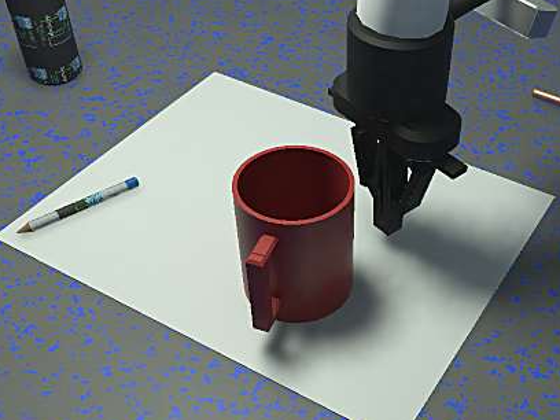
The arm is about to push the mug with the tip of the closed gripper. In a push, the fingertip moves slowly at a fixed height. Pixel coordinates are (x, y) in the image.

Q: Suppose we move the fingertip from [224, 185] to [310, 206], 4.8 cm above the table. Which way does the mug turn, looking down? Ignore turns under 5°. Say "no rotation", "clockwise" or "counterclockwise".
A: clockwise

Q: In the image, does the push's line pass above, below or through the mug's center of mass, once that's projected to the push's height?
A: Above it

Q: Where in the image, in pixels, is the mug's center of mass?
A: [293, 247]

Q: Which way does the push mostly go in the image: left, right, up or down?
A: right
